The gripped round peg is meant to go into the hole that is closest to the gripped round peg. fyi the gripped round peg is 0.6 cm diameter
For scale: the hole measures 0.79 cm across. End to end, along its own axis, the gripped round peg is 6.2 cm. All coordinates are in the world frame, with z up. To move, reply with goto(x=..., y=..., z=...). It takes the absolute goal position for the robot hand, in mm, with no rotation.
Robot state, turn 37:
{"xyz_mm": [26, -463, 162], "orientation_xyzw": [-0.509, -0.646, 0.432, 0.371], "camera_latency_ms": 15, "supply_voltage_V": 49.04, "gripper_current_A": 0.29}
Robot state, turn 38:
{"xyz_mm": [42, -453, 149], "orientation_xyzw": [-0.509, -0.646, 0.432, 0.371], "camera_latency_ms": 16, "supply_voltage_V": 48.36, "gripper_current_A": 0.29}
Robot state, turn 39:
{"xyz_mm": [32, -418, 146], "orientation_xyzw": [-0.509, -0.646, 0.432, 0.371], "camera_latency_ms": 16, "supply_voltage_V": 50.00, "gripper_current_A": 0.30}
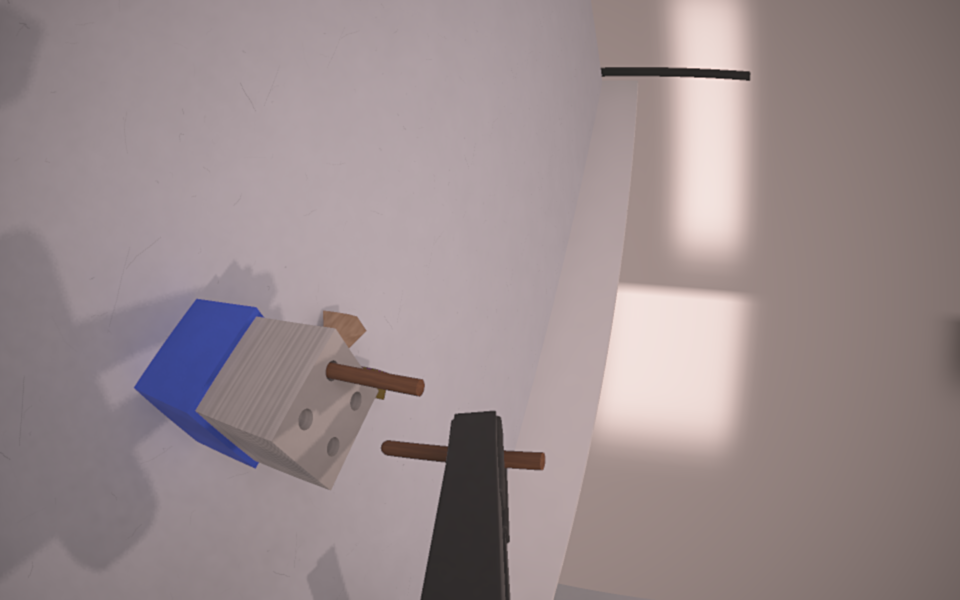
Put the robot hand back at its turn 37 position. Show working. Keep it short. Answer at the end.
Now at [32, -418, 146]
Move by [-6, -45, 16]
x: 32 - 6 = 26
y: -418 - 45 = -463
z: 146 + 16 = 162
So: goto(x=26, y=-463, z=162)

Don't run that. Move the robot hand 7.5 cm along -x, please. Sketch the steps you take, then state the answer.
Now at [32, -418, 146]
Move by [-75, 0, 0]
x: 32 - 75 = -43
y: -418 + 0 = -418
z: 146 + 0 = 146
So: goto(x=-43, y=-418, z=146)

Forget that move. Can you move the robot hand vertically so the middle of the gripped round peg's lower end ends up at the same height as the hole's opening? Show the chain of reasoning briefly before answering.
Now at [32, -418, 146]
Move by [0, 0, -18]
x: 32 + 0 = 32
y: -418 + 0 = -418
z: 146 - 18 = 128
So: goto(x=32, y=-418, z=128)
